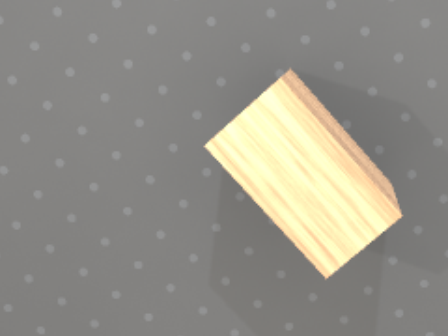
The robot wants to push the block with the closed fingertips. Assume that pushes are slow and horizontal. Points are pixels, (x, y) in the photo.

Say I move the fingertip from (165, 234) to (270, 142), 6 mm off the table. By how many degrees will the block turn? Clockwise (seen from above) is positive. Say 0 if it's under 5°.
41
